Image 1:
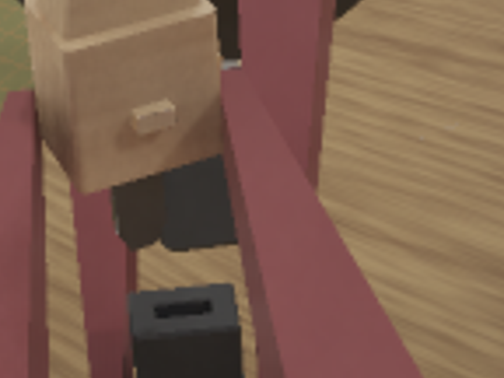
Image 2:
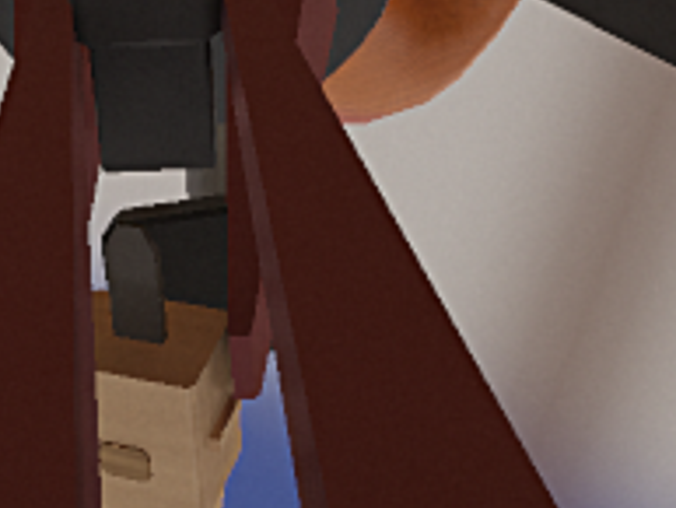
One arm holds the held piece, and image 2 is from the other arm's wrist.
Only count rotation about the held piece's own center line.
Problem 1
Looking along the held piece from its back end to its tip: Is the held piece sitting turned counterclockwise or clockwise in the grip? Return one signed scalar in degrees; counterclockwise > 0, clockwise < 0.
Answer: +19
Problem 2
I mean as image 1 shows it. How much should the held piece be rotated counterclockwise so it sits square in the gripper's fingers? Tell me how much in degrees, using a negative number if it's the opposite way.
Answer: -19
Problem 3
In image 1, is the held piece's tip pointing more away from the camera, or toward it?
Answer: Away
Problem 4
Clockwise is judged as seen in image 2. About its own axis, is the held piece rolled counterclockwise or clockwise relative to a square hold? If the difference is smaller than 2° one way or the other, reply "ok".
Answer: Clockwise
